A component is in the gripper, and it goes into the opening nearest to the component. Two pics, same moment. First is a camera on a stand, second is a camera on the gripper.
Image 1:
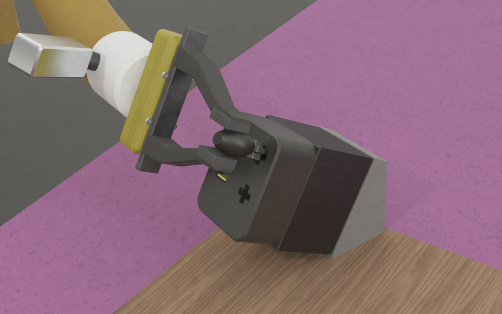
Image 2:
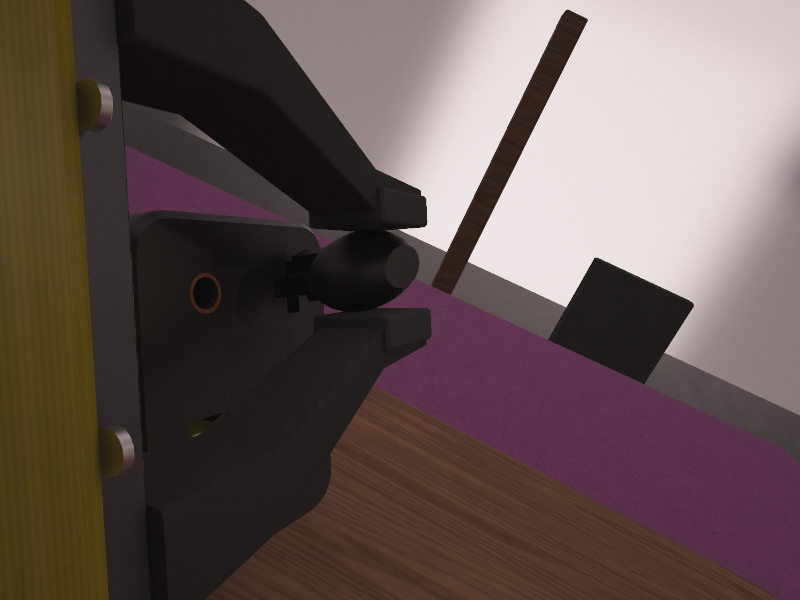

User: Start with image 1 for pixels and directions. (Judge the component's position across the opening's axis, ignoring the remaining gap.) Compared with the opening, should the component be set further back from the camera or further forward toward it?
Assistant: Further back
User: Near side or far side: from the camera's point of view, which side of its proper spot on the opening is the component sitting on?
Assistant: Near side
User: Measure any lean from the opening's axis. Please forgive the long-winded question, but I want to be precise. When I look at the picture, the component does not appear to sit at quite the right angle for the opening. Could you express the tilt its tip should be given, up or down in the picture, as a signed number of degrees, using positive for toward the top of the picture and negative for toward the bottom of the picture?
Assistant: +6°
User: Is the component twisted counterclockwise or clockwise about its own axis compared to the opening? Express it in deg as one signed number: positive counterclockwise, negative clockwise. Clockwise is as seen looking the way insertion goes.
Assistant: 22
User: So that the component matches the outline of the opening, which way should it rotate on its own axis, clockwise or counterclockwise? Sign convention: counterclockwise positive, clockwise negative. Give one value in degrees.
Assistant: -22
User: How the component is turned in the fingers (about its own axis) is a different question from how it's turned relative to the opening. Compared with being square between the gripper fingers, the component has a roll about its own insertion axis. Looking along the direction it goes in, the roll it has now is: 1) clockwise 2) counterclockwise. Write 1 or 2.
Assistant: 2
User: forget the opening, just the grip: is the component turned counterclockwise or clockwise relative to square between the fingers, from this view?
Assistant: counterclockwise
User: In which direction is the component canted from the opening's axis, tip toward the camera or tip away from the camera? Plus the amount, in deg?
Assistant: 11 degrees toward
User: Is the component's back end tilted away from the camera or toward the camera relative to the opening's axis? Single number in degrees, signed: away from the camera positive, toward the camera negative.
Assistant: 11
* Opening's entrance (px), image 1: [260, 154]
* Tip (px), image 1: [260, 151]
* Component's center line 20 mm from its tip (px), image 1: [233, 143]
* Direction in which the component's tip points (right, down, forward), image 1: [0.83, 0.26, 0.49]
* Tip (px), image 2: [304, 276]
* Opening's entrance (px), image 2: [292, 287]
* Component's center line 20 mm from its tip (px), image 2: [363, 270]
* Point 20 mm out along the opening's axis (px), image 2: [361, 285]
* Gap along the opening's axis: 2.7 mm
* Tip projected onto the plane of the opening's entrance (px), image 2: [296, 276]
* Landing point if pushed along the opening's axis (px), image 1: [263, 152]
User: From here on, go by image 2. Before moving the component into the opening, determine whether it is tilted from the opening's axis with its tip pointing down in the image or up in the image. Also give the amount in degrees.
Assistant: 2 degrees down
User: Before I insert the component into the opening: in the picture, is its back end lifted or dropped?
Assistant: Lifted
